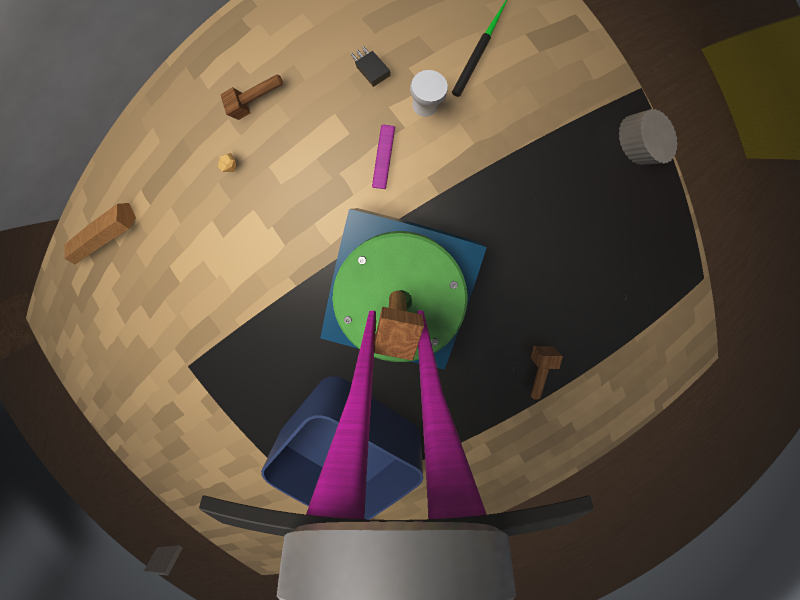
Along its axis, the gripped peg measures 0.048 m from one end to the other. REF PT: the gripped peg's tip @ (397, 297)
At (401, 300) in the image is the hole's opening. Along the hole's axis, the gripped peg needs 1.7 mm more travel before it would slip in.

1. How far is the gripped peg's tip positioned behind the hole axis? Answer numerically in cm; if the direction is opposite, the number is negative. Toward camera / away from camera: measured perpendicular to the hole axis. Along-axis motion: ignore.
-0.26
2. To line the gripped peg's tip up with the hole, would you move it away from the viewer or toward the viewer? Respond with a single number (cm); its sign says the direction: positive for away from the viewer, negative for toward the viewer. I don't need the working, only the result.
0.26
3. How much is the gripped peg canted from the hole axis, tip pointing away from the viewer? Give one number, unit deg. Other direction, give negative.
-9
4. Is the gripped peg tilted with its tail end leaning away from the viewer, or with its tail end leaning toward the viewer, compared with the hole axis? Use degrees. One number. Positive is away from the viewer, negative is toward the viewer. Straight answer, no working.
9
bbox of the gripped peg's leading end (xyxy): [391, 291, 403, 302]
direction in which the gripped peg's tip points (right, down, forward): [0.00, -0.43, 0.90]
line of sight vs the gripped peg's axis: 26°
